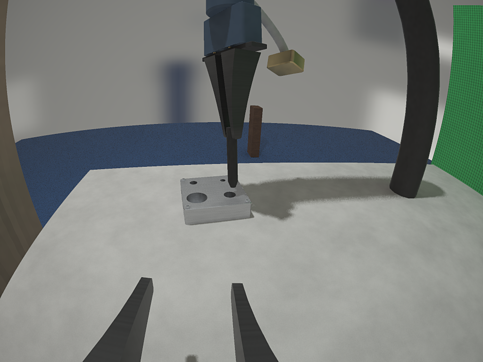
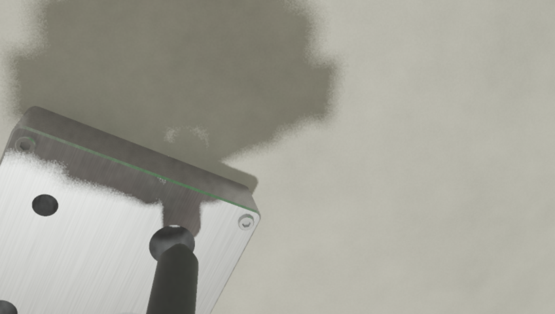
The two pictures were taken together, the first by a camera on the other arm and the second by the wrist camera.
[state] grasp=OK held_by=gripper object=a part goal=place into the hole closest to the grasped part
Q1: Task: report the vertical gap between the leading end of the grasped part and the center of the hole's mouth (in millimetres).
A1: 12.1 mm

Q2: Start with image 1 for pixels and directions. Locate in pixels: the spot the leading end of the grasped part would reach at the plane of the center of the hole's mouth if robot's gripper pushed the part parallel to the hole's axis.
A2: (232, 194)

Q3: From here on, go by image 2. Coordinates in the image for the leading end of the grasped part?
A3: (179, 253)

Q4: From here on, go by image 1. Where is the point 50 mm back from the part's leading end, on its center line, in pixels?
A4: (232, 151)

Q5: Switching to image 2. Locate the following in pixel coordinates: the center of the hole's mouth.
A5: (172, 245)

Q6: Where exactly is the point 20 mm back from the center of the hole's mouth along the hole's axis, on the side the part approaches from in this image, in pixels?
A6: (175, 275)

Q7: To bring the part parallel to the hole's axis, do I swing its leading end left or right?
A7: Left

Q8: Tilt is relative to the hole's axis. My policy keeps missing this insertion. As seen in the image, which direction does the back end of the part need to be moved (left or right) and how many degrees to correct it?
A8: Right, 8 degrees

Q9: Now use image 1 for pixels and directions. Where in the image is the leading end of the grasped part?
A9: (233, 186)

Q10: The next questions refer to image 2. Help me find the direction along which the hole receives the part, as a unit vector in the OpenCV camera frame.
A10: [-0.24, -0.35, 0.90]

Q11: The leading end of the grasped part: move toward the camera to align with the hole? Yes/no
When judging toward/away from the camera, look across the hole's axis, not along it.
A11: No

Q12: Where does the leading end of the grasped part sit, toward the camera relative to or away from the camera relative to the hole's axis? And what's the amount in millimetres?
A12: Toward, 3.6 mm

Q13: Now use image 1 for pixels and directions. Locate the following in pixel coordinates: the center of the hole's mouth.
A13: (229, 194)

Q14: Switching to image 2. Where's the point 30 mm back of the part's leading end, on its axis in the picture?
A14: (172, 303)

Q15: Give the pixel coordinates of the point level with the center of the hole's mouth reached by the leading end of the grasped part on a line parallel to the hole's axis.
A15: (177, 236)

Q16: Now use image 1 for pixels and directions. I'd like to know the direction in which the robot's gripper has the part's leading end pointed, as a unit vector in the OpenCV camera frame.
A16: [0.02, 0.94, 0.35]

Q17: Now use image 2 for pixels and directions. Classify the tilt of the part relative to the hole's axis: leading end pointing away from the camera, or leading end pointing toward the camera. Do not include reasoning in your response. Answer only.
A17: Away

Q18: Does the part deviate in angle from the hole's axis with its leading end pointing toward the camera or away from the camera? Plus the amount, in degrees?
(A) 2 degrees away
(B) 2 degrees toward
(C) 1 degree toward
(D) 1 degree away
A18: A

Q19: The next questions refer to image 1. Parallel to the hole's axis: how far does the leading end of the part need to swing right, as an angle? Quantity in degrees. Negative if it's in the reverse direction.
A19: -4

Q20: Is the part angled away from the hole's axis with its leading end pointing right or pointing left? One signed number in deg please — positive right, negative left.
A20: 4

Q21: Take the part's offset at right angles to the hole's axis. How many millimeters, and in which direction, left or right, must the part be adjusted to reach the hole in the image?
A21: 4.2 mm, left

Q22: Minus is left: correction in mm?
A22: -4.2 mm
